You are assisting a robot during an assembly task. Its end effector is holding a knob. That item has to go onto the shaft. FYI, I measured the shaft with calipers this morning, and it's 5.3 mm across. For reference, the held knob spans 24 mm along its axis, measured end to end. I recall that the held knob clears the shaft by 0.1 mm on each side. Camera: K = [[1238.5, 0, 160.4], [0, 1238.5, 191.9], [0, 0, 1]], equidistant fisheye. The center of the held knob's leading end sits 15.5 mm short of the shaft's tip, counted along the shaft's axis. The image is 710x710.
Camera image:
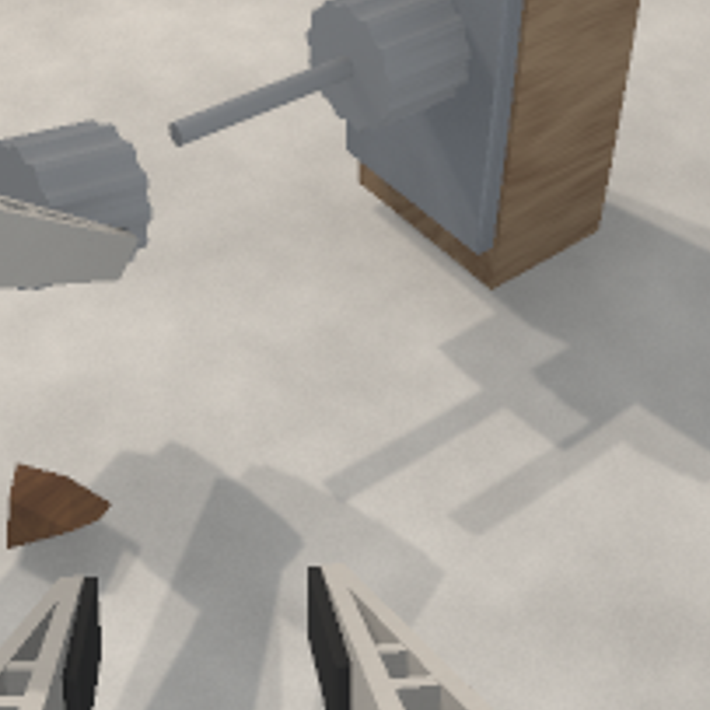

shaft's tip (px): (175, 134)
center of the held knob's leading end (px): (107, 192)
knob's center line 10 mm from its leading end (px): (68, 202)
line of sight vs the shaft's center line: 66.4°
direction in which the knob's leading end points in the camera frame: [0.78, -0.21, 0.59]
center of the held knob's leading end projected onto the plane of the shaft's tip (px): (169, 166)

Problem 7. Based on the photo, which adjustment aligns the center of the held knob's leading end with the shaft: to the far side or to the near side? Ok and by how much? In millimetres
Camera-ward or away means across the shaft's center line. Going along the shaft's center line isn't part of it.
near side, 9.2 mm

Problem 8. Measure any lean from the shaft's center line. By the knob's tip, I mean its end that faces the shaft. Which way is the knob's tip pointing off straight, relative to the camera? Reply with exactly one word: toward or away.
away
